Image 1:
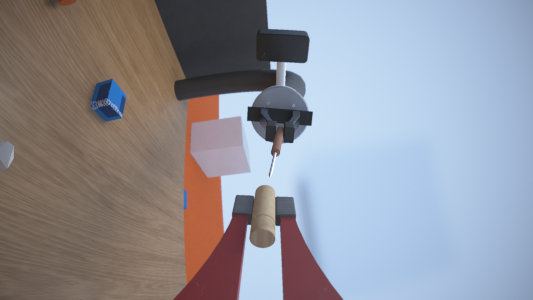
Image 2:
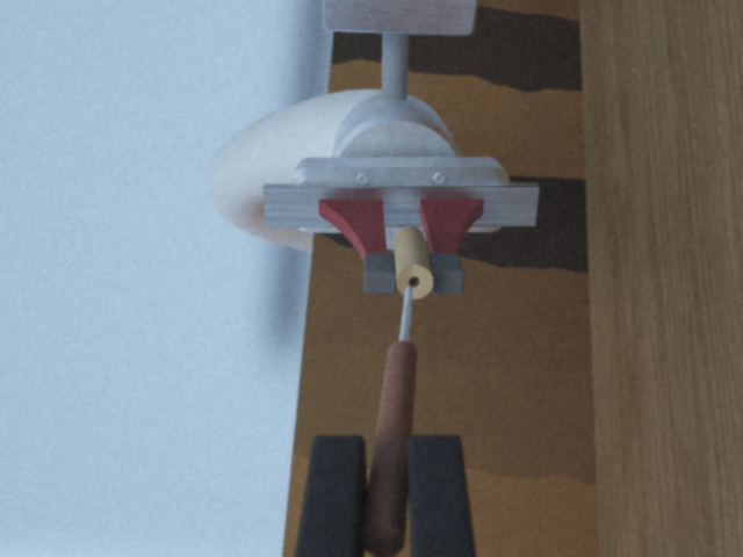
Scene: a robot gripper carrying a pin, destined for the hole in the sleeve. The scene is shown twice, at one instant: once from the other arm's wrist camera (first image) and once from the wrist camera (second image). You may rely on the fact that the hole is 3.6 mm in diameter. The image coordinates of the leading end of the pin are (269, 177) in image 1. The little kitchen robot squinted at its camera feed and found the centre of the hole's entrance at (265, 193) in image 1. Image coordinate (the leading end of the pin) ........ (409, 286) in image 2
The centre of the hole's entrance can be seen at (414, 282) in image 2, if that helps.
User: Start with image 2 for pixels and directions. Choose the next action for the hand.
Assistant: Swing the pin's tail end 5.1° right, pivoting on its leading end. Shift the pin 1.7 mm right and 4.4 mm farther from the camera. Then push it straight in.
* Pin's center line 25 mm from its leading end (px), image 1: (273, 161)
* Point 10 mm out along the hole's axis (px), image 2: (416, 295)
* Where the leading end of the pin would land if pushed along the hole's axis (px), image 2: (407, 270)
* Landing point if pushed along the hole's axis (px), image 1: (269, 187)
